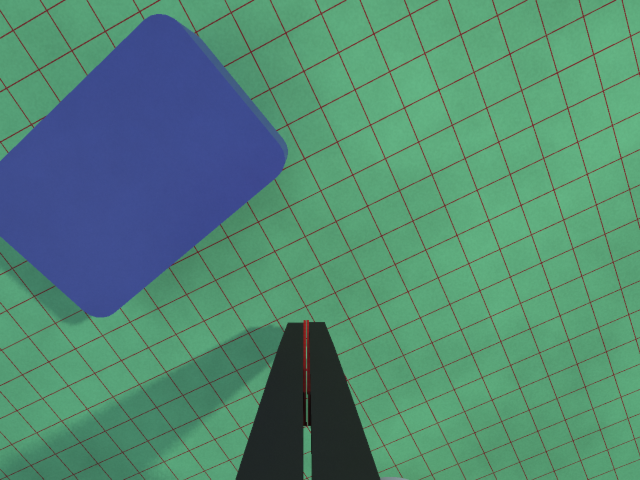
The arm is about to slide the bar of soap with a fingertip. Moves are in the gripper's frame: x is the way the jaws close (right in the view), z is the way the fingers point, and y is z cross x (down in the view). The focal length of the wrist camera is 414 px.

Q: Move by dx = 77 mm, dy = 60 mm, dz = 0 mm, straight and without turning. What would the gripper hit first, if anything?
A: Nothing

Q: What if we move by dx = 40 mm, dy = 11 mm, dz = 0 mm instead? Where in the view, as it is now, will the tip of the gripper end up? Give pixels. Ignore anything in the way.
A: [421, 361]
